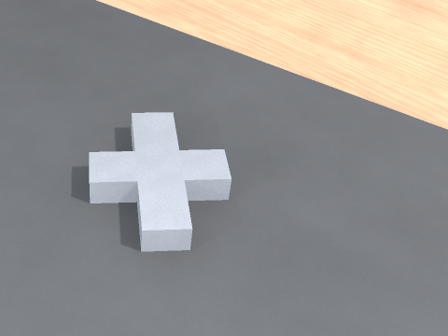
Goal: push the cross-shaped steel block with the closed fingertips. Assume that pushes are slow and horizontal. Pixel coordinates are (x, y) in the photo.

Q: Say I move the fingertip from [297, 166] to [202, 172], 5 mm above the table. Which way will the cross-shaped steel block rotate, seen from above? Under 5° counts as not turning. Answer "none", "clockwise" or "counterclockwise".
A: none
